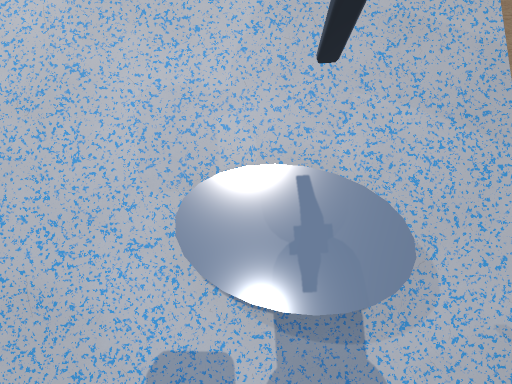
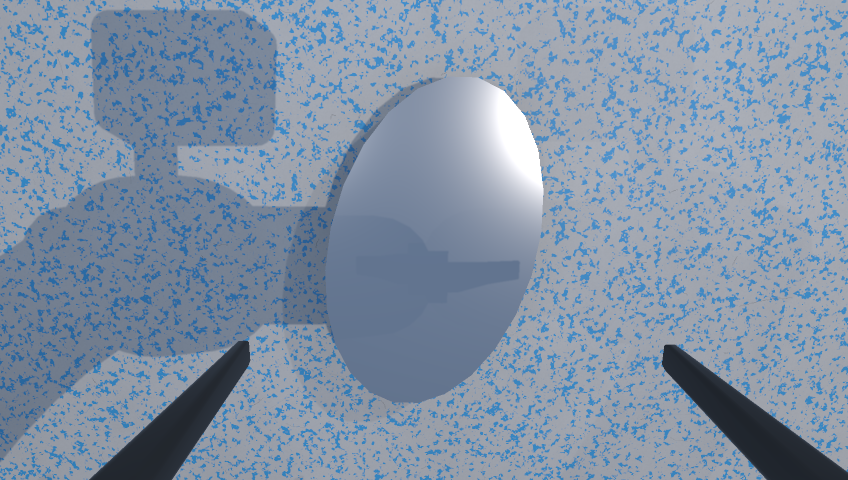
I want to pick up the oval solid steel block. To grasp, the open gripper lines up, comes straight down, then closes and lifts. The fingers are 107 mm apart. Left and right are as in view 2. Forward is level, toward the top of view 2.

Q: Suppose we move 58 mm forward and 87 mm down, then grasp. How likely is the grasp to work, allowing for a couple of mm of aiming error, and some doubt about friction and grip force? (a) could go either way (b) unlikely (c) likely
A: b

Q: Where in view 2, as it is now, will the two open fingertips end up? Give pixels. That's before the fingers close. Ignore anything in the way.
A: (304, 114) and (581, 117)

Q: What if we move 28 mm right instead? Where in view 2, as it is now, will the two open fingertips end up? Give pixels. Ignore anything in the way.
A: (358, 351) and (770, 354)

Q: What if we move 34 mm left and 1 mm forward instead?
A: (119, 349) and (533, 352)

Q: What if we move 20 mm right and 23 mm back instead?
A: (329, 430) and (726, 432)
